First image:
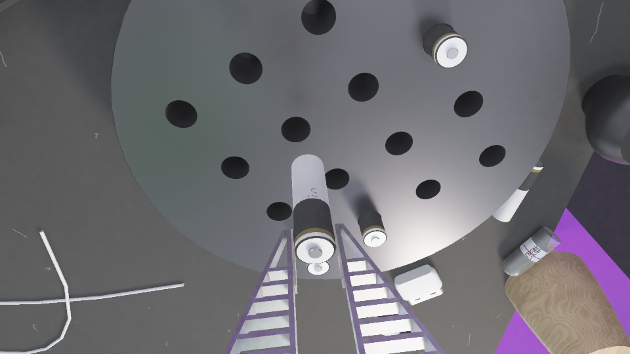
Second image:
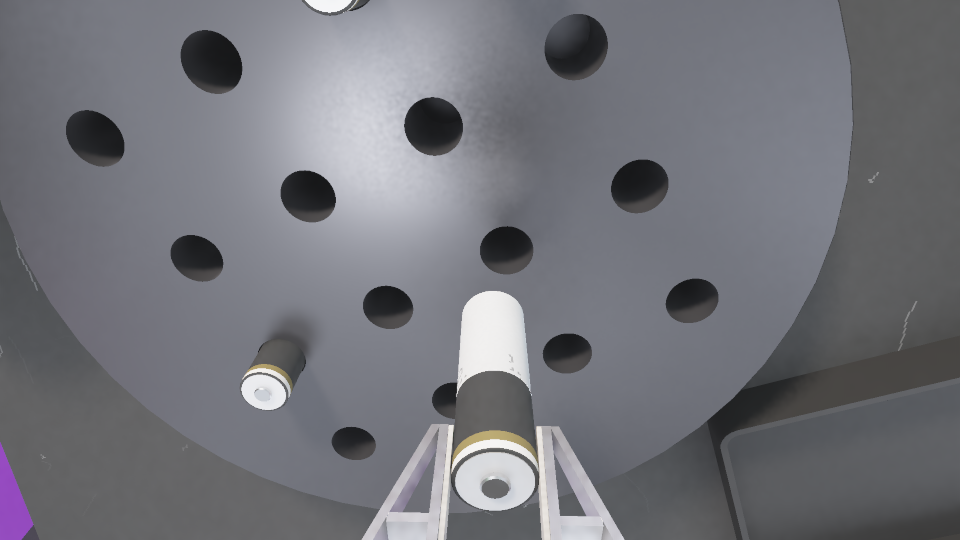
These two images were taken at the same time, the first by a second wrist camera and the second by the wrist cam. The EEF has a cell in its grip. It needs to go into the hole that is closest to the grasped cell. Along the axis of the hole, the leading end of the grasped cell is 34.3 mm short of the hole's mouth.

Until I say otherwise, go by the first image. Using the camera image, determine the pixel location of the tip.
(307, 167)
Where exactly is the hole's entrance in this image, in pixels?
(295, 129)
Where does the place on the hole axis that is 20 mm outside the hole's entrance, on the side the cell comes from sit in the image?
(298, 151)
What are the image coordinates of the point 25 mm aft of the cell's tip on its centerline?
(310, 203)
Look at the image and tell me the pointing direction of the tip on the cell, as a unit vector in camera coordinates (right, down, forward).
[-0.07, -0.60, 0.80]
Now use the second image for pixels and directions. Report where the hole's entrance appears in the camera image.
(506, 250)
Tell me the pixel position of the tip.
(492, 316)
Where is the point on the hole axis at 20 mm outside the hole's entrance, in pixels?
(507, 285)
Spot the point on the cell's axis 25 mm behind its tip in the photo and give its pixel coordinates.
(493, 384)
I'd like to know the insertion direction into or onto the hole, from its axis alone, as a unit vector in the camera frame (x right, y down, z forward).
[0.03, -0.47, 0.88]
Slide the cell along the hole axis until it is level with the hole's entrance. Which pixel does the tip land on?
(494, 252)
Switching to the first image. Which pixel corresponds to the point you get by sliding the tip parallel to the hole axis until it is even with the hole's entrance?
(302, 128)
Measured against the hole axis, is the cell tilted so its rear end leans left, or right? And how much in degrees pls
1 degree left
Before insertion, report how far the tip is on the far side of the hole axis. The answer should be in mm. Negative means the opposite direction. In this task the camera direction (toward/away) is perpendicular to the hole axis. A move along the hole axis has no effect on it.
0
